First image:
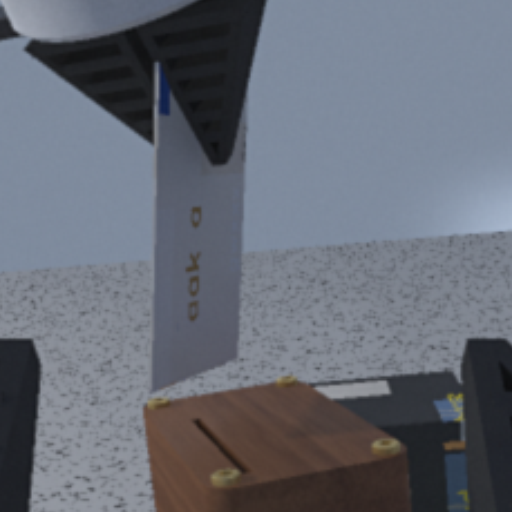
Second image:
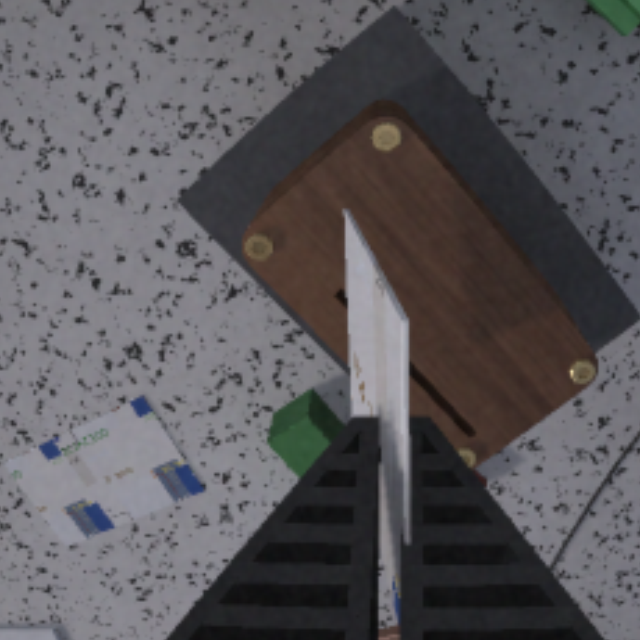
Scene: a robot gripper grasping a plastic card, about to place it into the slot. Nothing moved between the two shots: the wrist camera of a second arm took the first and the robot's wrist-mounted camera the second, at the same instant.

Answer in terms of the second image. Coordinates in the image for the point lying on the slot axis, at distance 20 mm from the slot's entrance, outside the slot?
(412, 402)
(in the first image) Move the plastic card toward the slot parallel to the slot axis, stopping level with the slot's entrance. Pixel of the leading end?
(202, 422)
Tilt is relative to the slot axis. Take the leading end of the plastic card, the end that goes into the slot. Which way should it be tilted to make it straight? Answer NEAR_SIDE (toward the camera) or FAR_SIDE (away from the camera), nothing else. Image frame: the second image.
NEAR_SIDE
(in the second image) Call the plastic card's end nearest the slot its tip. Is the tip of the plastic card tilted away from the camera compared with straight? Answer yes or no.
yes
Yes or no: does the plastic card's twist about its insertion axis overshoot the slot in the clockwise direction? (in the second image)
Yes
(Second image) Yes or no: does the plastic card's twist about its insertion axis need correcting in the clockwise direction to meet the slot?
No
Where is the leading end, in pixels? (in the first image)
(196, 374)
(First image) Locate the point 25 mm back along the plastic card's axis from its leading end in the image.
(199, 287)
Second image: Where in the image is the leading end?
(349, 321)
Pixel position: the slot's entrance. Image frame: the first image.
(219, 443)
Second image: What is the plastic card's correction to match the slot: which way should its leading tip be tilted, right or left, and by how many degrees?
Right, 7 degrees
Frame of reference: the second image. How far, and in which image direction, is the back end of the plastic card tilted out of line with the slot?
7° to the right
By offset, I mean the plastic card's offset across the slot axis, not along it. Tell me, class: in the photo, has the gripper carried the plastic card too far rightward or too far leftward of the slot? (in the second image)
It has carried it too far leftward.
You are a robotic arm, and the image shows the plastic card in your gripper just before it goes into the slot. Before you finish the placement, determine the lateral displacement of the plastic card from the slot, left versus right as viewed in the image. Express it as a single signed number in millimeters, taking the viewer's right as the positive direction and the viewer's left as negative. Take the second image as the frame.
-15 mm
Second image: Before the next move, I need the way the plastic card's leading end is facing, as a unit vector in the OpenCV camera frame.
[-0.17, -0.41, 0.89]
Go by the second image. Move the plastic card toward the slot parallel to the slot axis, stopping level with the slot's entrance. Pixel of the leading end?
(351, 301)
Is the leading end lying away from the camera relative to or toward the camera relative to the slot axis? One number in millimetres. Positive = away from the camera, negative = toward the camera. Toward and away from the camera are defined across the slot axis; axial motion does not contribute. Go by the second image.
-19
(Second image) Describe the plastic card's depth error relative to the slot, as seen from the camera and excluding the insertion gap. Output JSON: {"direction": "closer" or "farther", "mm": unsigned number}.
{"direction": "closer", "mm": 19}
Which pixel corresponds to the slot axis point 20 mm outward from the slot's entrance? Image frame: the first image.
(211, 370)
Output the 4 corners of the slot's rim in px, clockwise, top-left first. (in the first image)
(190, 420), (199, 418), (253, 471), (242, 474)
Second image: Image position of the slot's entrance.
(409, 367)
